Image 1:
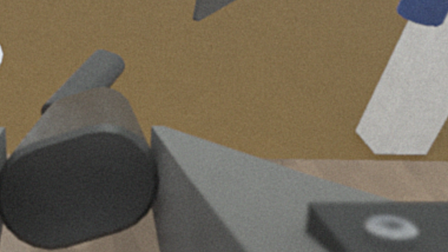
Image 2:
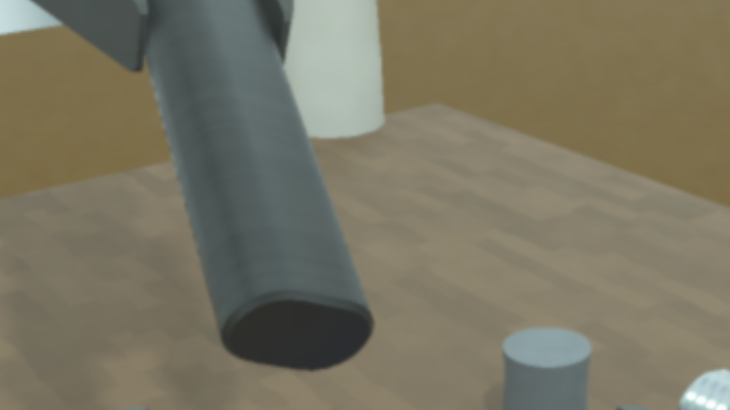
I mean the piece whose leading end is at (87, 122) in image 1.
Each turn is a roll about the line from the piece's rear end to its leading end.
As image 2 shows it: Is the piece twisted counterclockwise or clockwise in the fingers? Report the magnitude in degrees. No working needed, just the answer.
17° clockwise
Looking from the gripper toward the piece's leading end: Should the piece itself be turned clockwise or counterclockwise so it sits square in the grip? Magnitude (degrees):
17° clockwise
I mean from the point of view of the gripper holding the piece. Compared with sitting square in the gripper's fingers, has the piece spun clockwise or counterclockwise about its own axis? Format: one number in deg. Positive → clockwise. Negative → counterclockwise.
-17
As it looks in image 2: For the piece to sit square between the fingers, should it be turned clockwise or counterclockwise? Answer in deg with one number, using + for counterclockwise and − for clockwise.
17
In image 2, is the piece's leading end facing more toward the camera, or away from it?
Toward
